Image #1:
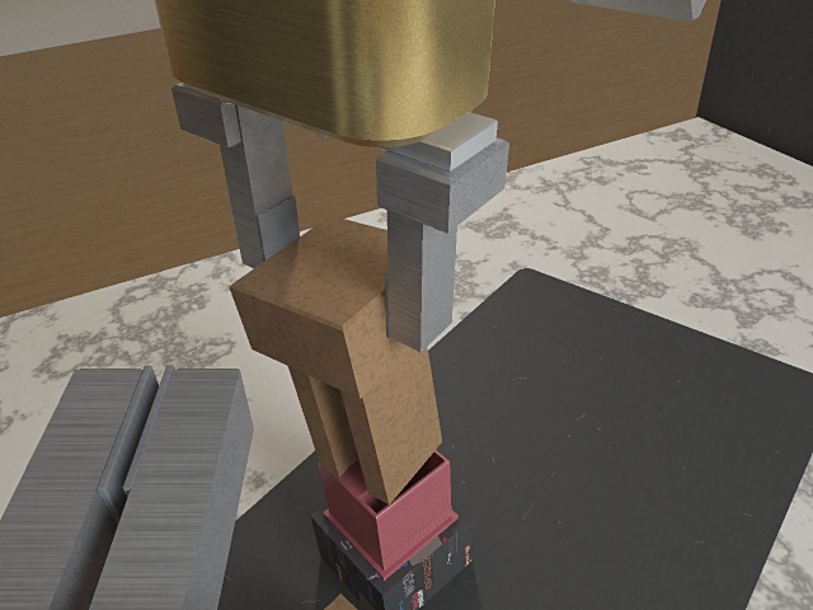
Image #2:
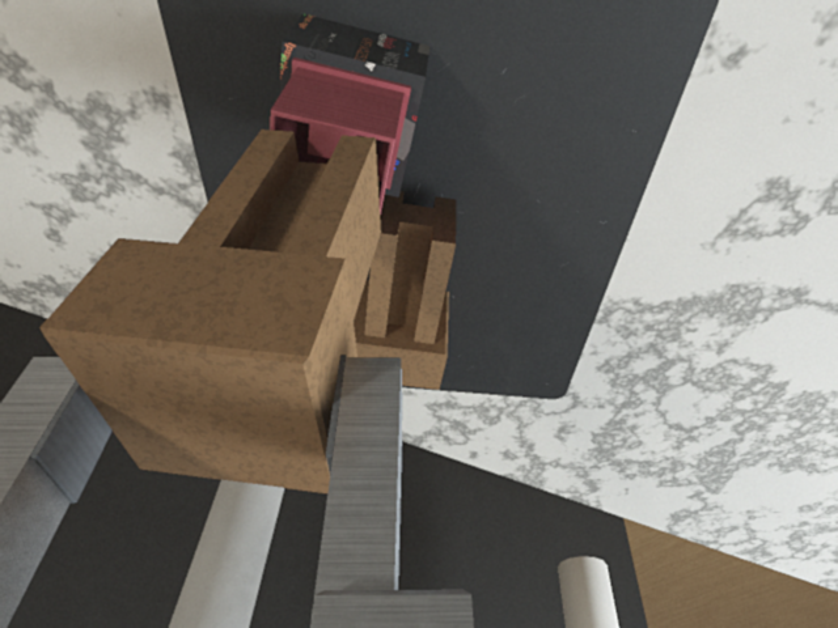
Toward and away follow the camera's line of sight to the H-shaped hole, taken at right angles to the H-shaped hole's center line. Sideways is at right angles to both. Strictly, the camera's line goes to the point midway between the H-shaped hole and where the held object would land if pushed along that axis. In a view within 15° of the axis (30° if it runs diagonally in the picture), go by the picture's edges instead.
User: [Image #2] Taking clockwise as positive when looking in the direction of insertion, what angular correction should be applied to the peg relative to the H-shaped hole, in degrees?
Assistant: 12°
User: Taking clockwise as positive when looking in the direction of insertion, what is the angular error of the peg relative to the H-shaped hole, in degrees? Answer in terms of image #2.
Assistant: -12°
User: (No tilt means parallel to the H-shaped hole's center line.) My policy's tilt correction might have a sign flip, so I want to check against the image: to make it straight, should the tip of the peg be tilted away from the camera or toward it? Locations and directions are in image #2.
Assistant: The tip should be tilted away from the camera.
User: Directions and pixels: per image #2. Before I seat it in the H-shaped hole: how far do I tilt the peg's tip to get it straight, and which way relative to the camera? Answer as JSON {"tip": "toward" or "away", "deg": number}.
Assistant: {"tip": "away", "deg": 3}
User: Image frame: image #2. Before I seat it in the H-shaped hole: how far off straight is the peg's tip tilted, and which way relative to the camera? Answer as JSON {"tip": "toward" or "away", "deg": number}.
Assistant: {"tip": "toward", "deg": 3}
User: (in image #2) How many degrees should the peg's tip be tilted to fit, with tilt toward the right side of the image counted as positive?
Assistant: -4°
